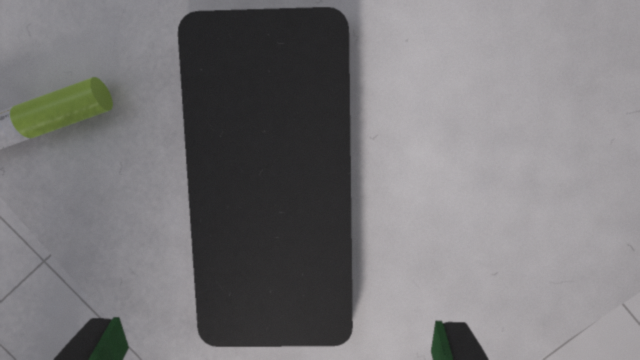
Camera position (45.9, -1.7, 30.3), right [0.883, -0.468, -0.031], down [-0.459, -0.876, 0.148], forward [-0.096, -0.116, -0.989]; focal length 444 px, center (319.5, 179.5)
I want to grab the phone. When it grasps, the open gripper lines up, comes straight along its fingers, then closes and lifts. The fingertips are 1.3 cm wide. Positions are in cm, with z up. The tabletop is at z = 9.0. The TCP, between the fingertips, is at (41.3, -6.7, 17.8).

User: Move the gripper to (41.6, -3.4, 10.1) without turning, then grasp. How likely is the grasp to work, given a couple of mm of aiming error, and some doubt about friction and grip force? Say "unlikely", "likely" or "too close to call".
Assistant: too close to call

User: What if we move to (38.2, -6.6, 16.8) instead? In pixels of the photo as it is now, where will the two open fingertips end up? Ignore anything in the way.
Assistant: (59, 353) and (338, 357)

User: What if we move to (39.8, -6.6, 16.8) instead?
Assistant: (97, 335) and (381, 338)

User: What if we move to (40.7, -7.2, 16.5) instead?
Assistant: (134, 334) and (413, 338)

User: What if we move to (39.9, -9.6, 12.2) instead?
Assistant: (191, 340) and (404, 342)

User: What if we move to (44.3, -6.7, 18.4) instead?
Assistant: (204, 297) and (535, 300)

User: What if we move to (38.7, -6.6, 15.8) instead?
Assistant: (87, 335) and (350, 338)
